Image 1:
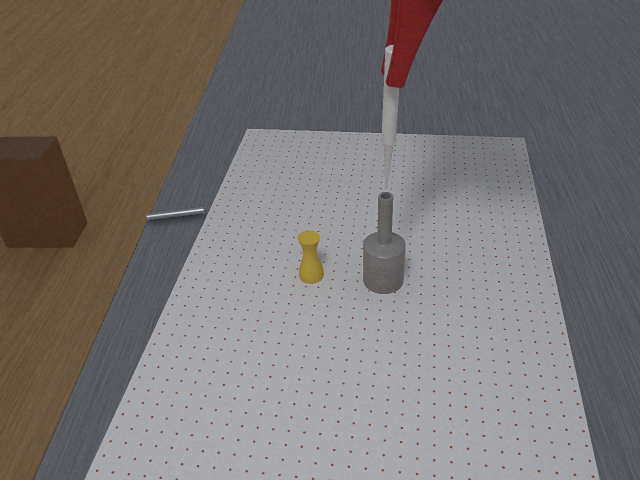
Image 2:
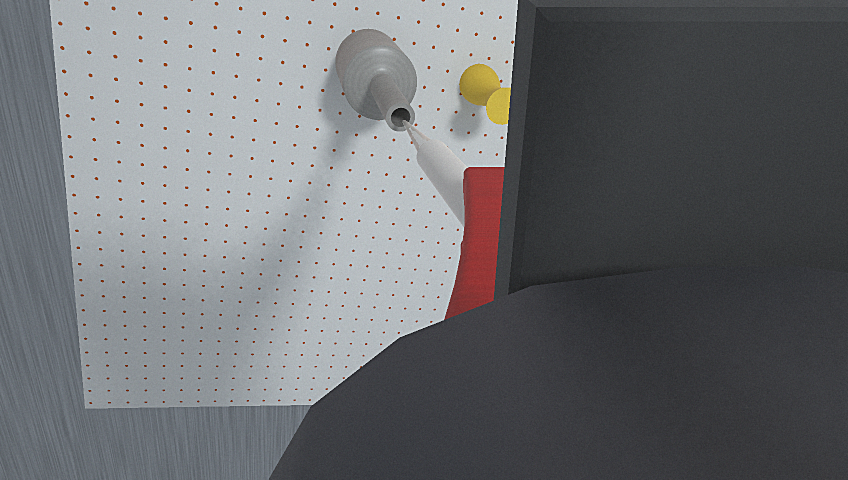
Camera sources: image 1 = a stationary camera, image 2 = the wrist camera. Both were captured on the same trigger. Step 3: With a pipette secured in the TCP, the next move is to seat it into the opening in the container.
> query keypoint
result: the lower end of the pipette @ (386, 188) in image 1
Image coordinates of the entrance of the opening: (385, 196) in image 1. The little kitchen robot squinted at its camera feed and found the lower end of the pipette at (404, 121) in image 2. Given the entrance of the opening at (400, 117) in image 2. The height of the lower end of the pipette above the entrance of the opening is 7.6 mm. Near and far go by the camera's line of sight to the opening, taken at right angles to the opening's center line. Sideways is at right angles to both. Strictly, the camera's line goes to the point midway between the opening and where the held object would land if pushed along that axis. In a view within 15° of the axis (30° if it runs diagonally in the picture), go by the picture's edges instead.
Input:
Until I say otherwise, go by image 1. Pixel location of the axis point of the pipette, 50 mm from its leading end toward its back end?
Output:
(388, 138)
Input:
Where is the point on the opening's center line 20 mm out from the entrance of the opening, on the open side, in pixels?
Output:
(386, 175)
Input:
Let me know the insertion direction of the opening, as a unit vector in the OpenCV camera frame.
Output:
[0.04, 0.77, 0.63]
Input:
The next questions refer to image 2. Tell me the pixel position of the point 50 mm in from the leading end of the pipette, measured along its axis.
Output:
(434, 158)
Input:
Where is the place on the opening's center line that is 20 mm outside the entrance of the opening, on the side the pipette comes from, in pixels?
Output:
(410, 134)
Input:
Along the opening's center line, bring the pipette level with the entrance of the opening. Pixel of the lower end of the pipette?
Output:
(400, 115)
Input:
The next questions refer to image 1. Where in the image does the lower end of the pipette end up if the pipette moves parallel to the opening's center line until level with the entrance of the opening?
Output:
(385, 196)
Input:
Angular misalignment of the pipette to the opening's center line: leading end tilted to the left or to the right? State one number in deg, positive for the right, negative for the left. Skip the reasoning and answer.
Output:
-1
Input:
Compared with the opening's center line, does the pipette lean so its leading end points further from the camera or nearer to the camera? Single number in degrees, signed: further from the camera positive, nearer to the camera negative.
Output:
+5
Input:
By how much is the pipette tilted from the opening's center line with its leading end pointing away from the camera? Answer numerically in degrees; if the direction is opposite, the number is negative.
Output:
+5
